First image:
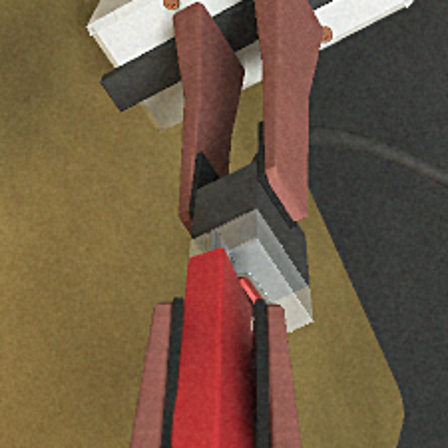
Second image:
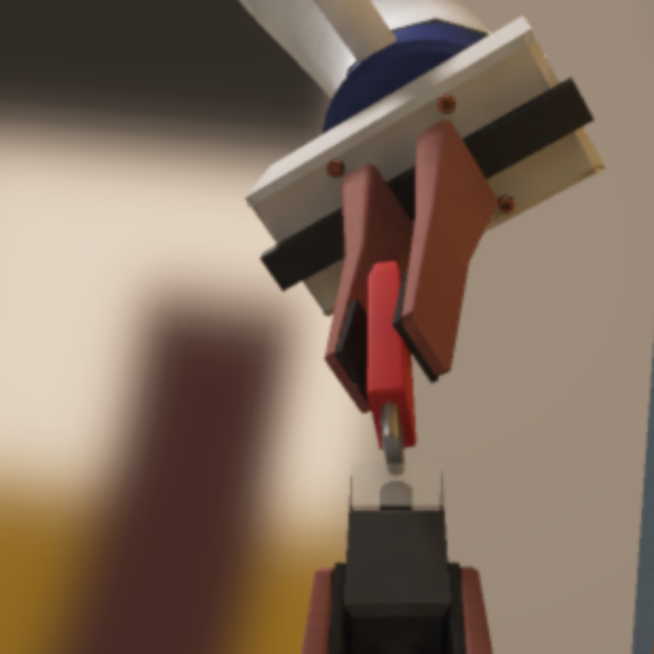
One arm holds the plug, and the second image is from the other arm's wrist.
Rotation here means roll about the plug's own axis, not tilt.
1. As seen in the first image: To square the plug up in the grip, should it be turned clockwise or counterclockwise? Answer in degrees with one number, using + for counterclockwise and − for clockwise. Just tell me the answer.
-23

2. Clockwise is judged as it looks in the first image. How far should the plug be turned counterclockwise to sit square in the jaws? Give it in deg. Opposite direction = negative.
-23

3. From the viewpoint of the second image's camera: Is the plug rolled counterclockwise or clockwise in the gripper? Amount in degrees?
23° clockwise
